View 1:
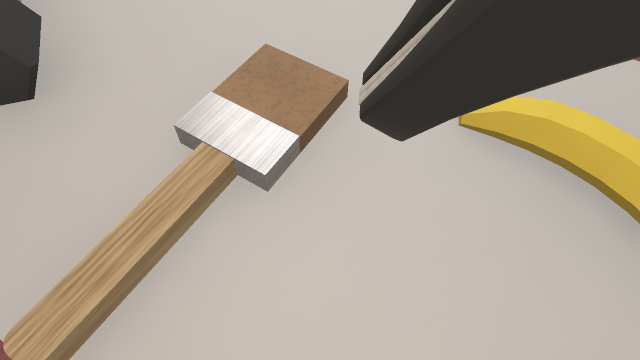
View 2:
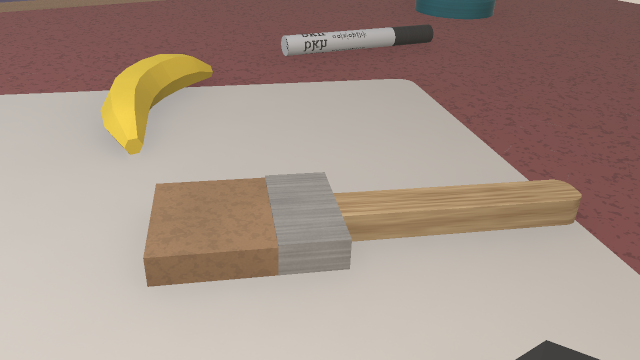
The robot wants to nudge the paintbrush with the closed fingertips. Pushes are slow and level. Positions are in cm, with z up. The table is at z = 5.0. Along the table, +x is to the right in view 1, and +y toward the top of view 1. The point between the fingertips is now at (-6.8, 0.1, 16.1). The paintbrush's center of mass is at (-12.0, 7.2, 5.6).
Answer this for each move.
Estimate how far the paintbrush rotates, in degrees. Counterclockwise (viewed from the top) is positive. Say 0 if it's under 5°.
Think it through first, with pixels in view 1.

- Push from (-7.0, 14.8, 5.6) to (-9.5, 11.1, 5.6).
Center of mass: (224, 154)
Path: (330, 49) to (283, 95)
The line of the push goes through the center of mass.
That leaves almost no lever to turn it.
Answer: 0
